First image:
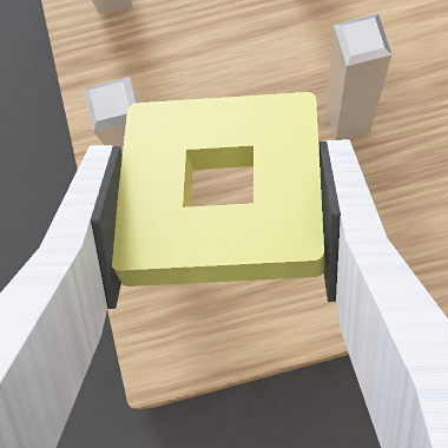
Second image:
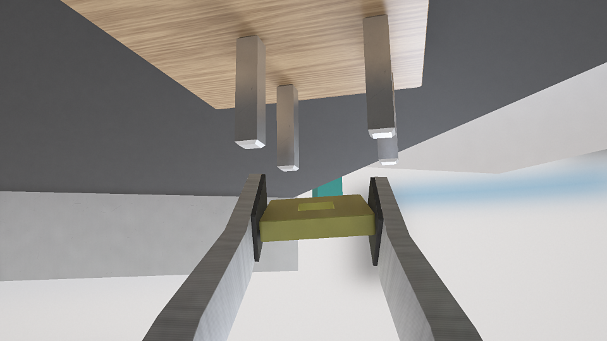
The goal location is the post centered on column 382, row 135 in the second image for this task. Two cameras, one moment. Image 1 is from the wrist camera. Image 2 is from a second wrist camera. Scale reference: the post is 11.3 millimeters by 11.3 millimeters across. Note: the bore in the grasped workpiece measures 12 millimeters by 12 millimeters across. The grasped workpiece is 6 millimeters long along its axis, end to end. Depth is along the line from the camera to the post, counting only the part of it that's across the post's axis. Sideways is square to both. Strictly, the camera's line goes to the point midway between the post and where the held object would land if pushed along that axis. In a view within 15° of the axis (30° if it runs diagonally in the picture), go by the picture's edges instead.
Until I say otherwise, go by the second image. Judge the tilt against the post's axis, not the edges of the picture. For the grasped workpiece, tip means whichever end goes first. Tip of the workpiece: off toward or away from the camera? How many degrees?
Toward, 17°
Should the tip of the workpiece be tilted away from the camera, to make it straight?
Yes
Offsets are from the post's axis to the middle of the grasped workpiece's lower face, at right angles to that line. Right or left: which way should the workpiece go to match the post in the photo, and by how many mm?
Right, 26 mm
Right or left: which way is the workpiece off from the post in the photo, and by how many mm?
Left, 26 mm
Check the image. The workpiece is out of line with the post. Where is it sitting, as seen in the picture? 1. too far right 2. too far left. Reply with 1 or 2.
2
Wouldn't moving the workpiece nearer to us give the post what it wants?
No
